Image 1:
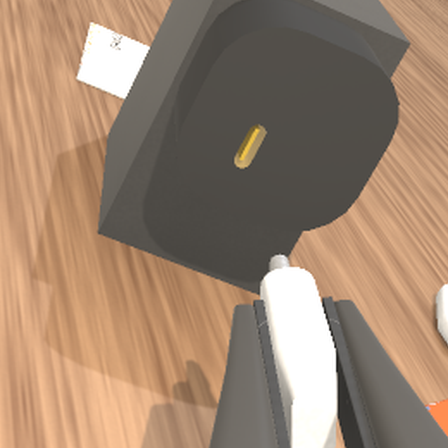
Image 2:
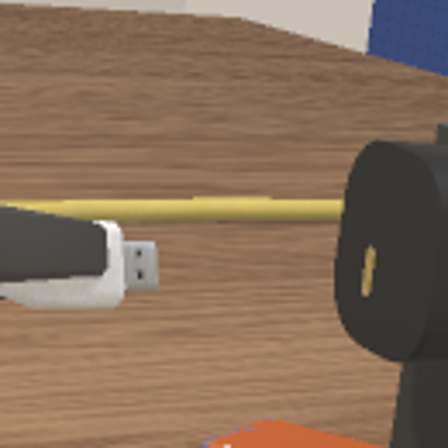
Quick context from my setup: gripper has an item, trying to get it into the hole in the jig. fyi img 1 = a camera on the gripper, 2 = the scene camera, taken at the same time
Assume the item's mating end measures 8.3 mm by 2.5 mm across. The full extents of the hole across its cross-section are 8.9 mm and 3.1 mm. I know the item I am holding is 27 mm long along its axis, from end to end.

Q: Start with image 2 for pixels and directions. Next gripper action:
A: Roll the item 26 degrees clockwise, as seen from its rear end. Then push it straight in.
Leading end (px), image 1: [278, 279]
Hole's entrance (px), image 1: [249, 146]
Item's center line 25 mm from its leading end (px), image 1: [311, 413]
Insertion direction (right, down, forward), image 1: [-0.03, -0.33, 0.94]
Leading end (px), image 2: [155, 266]
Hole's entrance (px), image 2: [368, 271]
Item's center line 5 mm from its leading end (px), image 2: [126, 265]
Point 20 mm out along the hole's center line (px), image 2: [263, 268]
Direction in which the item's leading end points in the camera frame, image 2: [0.80, 0.05, 0.60]
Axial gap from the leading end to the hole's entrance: 0.0397 m
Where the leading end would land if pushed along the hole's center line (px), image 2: [368, 271]
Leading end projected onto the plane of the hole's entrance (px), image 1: [250, 146]
